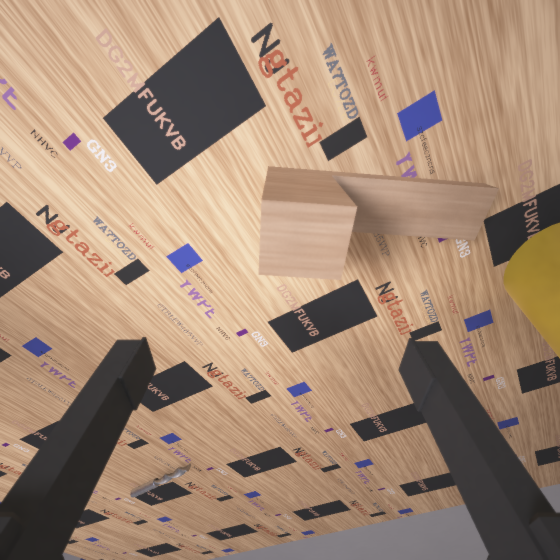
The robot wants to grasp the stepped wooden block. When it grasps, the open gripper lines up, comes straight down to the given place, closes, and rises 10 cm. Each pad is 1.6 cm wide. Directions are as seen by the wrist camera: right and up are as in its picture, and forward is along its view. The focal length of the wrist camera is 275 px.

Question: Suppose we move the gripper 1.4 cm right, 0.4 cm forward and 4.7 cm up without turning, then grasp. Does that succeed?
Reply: Yes

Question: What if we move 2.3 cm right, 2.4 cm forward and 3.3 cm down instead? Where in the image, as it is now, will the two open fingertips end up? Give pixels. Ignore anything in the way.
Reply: (230, 413) and (431, 413)
